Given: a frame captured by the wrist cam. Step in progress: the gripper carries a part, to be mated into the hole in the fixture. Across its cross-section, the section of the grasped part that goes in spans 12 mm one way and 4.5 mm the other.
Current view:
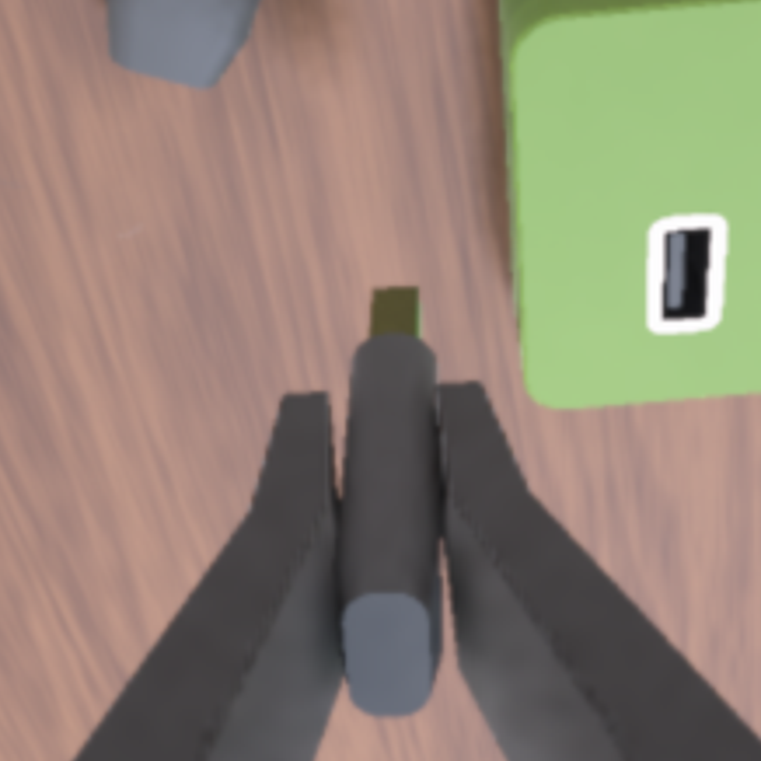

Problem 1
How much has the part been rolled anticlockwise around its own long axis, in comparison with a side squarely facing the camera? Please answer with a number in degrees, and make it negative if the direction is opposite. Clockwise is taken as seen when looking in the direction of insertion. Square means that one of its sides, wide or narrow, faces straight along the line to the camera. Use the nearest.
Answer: +4
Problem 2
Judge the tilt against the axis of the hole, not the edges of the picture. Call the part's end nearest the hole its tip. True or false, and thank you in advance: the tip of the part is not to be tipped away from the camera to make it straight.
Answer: True
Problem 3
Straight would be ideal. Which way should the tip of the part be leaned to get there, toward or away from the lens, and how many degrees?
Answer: Toward the lens, 16°
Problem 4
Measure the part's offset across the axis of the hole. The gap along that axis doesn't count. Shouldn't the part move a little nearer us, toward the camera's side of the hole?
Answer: No
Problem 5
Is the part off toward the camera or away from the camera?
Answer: toward the camera
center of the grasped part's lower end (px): (398,343)
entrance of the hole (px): (685,275)
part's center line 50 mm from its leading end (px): (387,653)
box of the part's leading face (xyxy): [371, 284, 423, 398]
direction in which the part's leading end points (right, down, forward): [0.01, -0.51, 0.86]
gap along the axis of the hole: 12 mm
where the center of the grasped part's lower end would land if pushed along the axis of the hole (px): (393,265)
